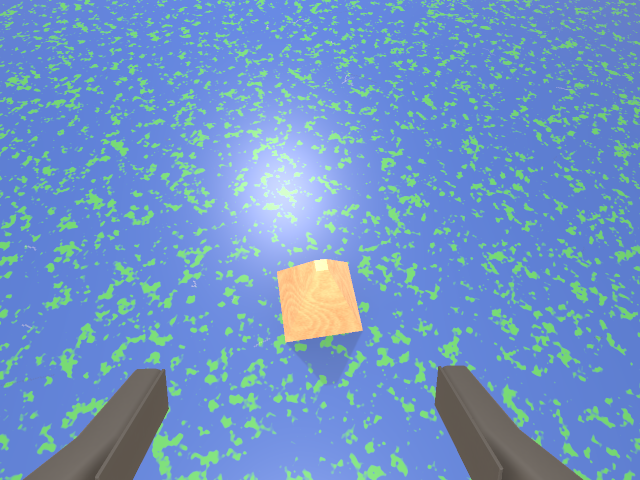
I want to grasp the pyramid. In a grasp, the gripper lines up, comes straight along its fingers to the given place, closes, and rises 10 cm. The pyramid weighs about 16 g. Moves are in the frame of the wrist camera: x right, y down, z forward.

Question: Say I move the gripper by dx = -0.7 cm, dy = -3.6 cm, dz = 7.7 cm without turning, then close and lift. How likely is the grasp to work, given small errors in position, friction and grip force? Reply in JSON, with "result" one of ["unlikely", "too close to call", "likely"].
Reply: {"result": "unlikely"}

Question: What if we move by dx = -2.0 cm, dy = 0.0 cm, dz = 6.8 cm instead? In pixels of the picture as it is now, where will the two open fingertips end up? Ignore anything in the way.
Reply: [182, 329] and [346, 328]

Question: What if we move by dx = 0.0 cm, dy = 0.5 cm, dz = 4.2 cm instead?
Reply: [211, 359] and [403, 357]
